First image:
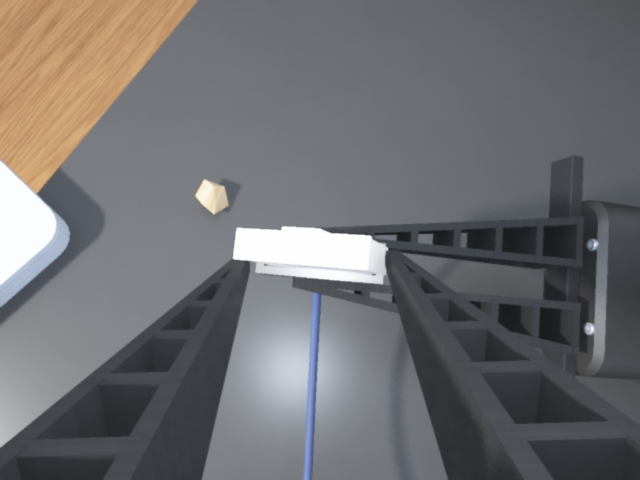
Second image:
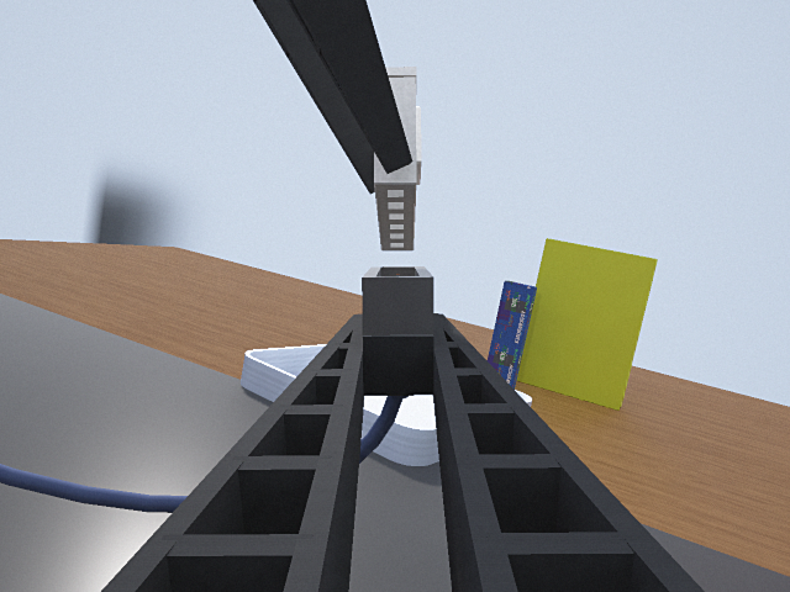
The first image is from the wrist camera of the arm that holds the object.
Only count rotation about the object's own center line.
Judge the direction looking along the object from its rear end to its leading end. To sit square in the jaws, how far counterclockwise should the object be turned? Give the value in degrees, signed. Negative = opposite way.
8
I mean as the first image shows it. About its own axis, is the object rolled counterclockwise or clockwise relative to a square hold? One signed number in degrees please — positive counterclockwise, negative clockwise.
-8
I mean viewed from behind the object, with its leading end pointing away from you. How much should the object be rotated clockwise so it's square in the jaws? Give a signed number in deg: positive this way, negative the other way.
-8
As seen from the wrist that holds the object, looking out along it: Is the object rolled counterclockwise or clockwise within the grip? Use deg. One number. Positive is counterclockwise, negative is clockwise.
-8
